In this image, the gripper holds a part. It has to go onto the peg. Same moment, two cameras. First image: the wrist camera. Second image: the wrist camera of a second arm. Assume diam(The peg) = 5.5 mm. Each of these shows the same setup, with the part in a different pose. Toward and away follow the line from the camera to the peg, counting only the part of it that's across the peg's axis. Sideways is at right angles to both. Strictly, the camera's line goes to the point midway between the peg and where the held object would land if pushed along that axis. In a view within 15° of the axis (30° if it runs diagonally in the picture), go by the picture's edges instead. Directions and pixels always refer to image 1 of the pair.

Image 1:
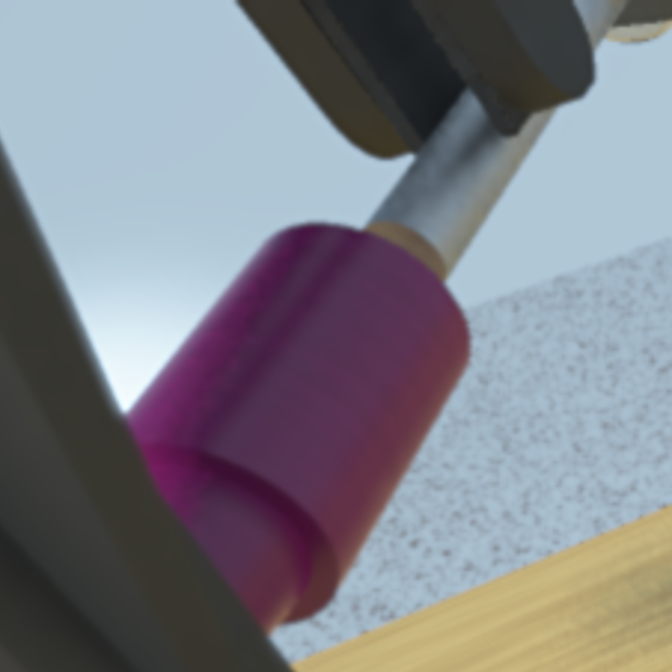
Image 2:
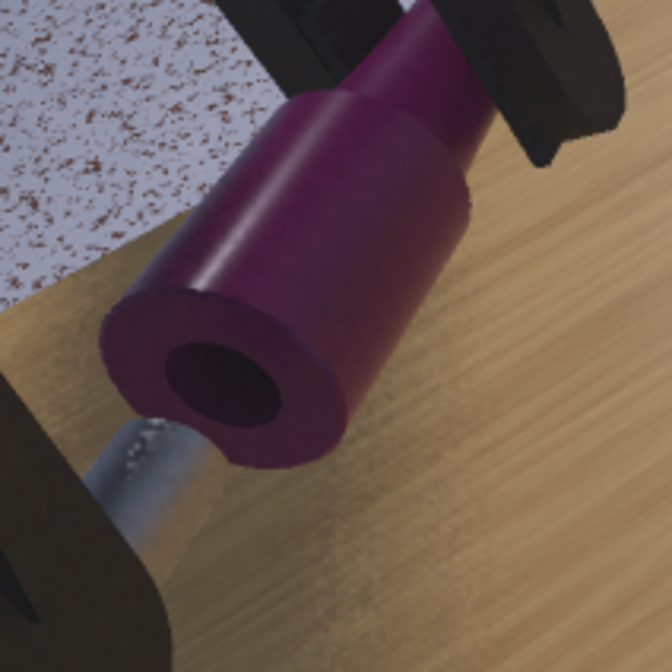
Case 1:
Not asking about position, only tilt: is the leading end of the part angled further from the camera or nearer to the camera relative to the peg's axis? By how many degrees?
0°

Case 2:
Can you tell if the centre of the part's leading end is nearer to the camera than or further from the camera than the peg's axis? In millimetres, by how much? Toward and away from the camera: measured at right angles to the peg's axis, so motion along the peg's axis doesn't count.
0 mm
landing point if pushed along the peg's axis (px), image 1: [401, 260]

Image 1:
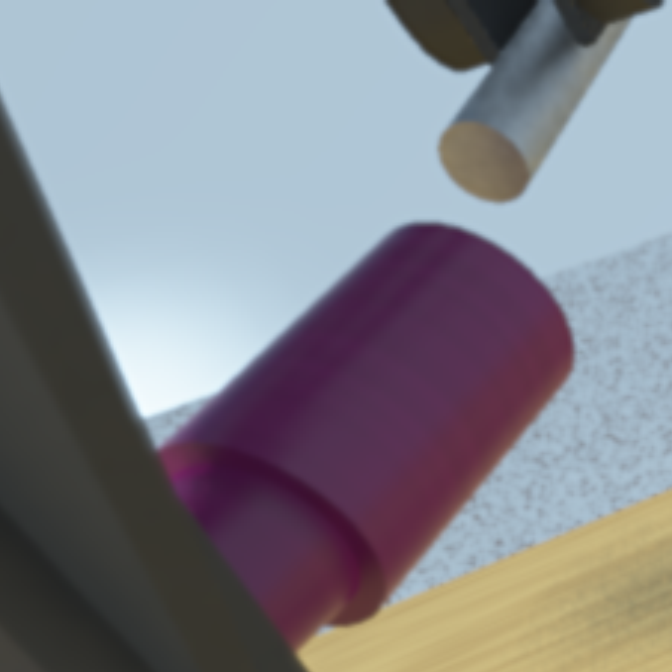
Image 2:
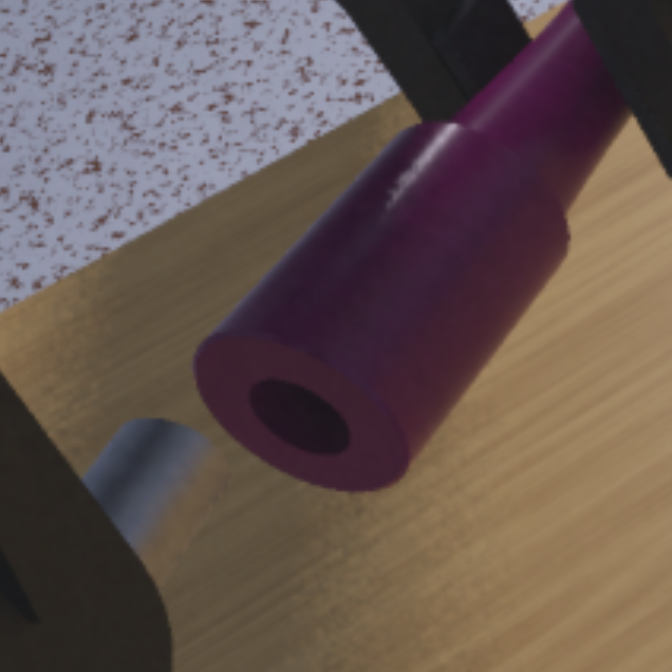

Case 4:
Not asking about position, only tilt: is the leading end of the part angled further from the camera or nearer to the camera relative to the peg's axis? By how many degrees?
8° nearer

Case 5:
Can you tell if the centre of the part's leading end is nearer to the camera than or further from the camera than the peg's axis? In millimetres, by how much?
3 mm further
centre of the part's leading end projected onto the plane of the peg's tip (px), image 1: [525, 233]

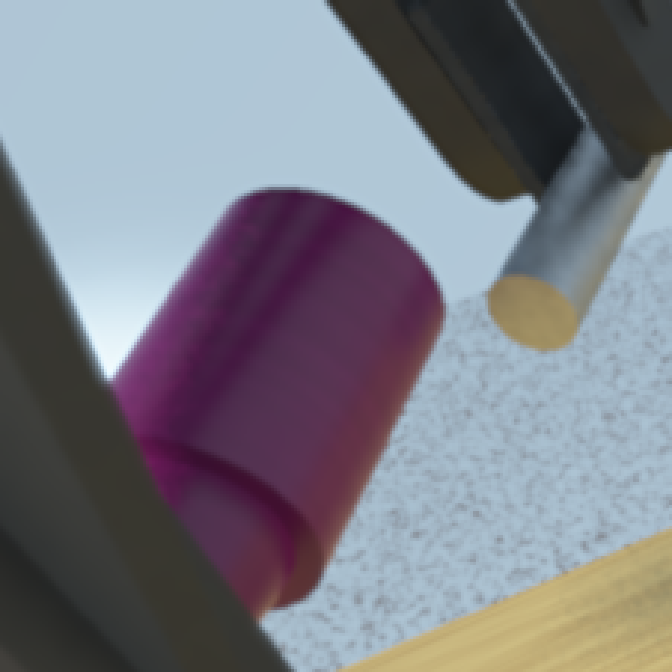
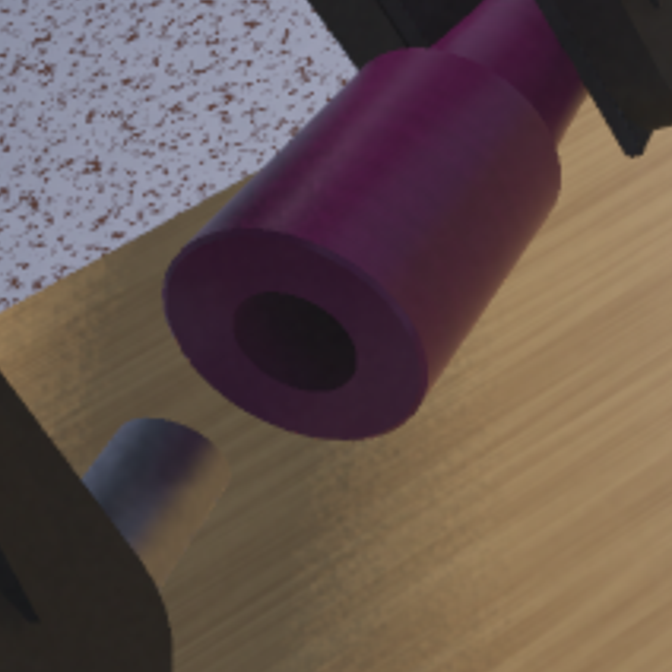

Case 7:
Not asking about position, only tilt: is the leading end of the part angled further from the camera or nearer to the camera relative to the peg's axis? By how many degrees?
2° nearer
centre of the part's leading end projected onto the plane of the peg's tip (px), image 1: [341, 269]

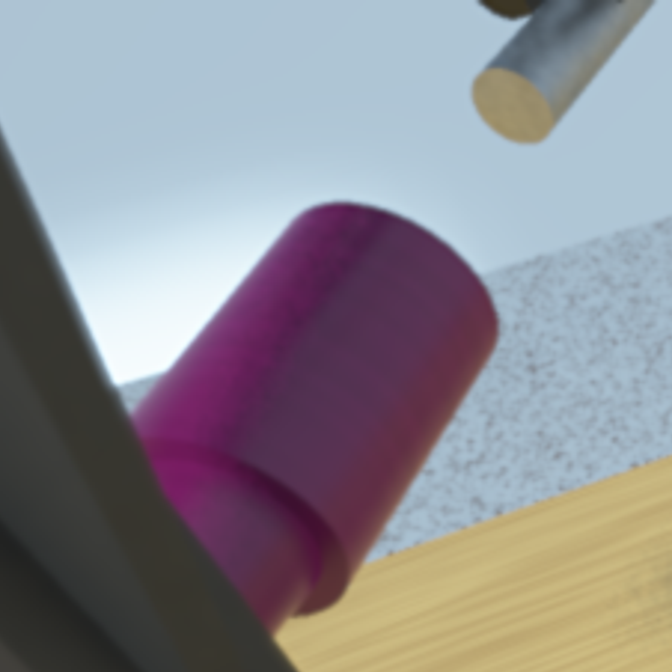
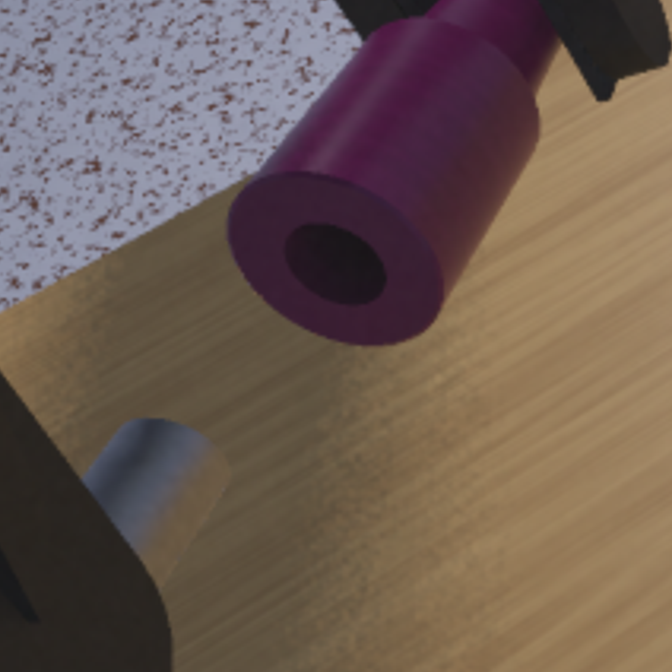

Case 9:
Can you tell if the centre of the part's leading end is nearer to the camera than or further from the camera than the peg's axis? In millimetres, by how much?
1 mm further
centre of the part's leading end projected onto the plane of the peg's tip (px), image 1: [527, 129]

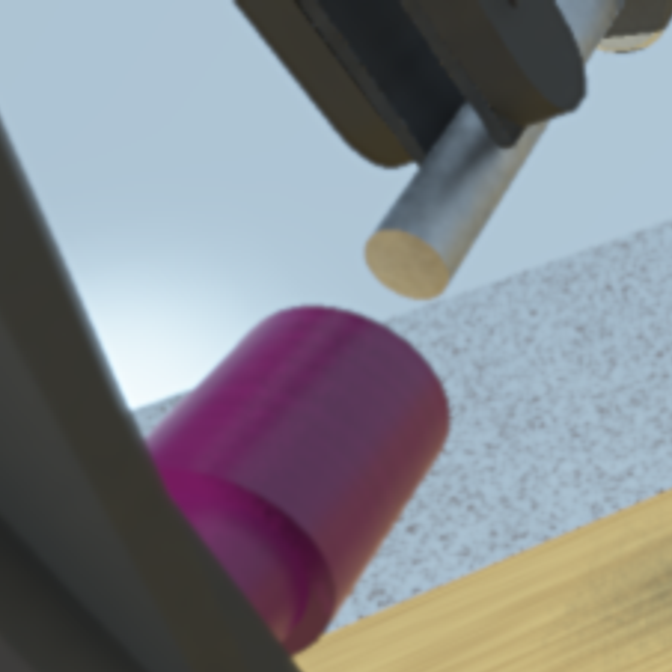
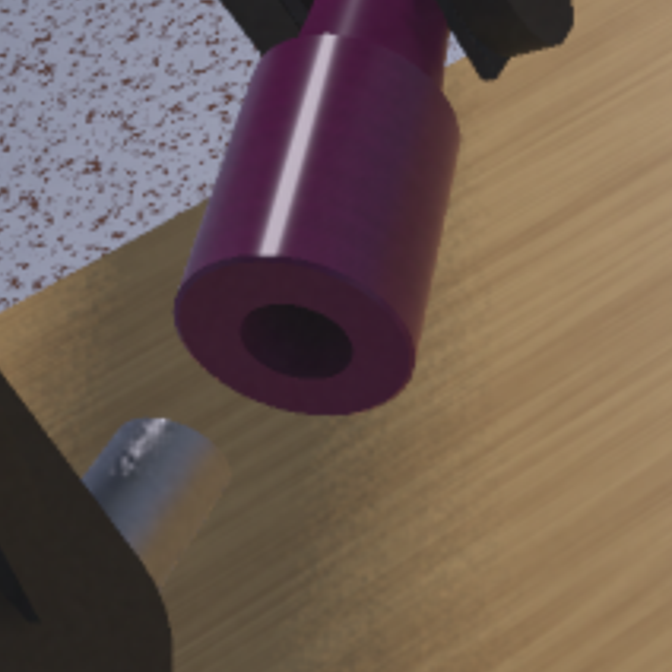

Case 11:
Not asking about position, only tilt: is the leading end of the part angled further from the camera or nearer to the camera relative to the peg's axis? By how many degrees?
10° further

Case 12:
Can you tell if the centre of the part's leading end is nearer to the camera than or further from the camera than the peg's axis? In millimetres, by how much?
1 mm further
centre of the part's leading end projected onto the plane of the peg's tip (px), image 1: [415, 289]
